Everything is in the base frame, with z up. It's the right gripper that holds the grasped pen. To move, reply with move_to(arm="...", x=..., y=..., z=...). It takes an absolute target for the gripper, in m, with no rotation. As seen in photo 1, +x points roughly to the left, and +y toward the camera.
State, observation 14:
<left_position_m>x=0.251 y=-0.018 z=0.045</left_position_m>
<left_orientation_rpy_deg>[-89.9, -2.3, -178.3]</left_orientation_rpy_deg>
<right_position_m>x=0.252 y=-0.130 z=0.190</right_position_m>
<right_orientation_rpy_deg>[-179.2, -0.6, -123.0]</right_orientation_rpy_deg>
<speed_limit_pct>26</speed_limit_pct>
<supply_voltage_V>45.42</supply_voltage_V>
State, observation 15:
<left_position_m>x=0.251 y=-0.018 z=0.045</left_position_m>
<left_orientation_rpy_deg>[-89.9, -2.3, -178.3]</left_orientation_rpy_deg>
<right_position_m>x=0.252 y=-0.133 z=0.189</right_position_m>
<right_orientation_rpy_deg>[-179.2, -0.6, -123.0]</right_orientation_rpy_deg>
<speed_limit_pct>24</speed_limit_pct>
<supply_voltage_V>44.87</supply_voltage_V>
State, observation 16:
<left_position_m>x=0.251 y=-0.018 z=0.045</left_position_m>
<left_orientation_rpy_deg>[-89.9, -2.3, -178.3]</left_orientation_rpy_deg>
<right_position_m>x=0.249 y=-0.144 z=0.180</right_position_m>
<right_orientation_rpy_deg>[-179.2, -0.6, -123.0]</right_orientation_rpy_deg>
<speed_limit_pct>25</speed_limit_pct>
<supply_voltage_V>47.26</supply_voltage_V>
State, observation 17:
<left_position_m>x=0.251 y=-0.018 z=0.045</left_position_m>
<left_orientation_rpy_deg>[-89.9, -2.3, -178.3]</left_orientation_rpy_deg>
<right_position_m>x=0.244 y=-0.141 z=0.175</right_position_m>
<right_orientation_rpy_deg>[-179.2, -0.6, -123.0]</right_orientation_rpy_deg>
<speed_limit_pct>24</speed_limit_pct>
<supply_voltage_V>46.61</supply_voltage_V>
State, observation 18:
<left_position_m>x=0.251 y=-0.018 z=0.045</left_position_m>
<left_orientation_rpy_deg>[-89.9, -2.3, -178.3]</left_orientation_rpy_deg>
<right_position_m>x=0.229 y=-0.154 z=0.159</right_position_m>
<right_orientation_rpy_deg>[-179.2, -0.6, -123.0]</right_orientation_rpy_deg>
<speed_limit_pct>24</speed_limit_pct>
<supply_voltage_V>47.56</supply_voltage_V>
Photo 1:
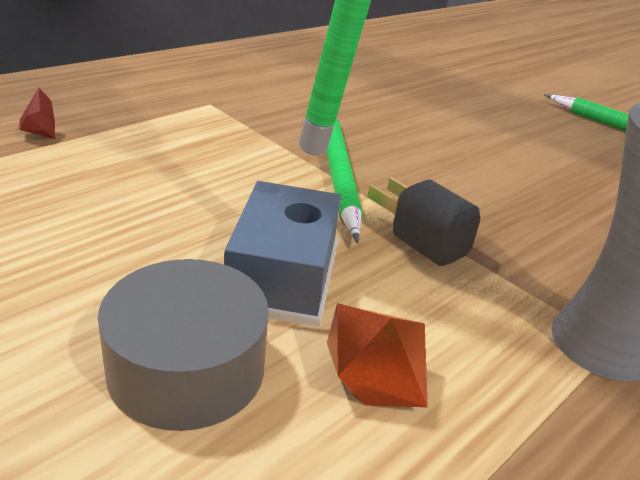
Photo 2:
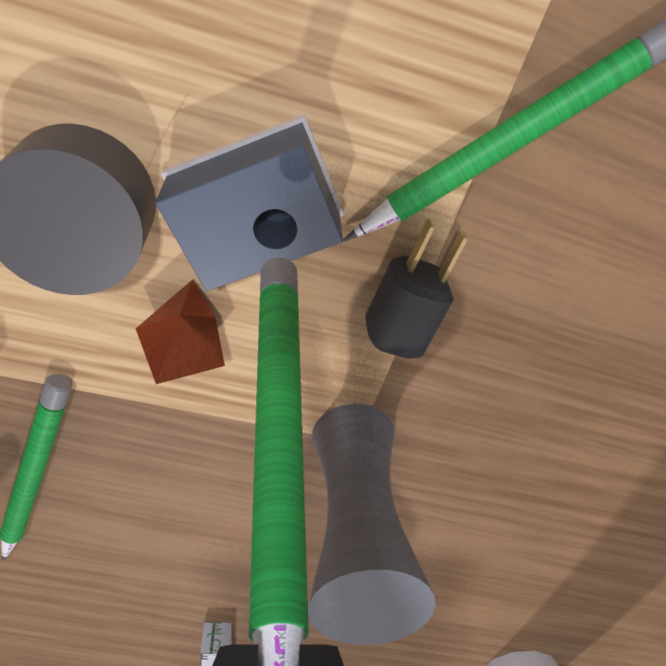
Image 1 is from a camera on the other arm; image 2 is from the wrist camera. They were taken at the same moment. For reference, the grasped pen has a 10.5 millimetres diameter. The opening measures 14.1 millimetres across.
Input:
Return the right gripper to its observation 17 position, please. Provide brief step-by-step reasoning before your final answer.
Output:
Now at x=0.229 y=-0.154 z=0.159
Move by x=0.015 y=0.013 z=0.016
x: 0.229 + 0.015 = 0.244
y: -0.154 + 0.013 = -0.141
z: 0.159 + 0.016 = 0.175
So: move_to(arm="right", x=0.244, y=-0.141, z=0.175)
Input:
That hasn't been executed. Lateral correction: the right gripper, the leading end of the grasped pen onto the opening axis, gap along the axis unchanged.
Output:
move_to(arm="right", x=0.230, y=-0.153, z=0.159)
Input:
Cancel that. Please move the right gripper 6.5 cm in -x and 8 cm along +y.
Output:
move_to(arm="right", x=0.164, y=-0.074, z=0.159)
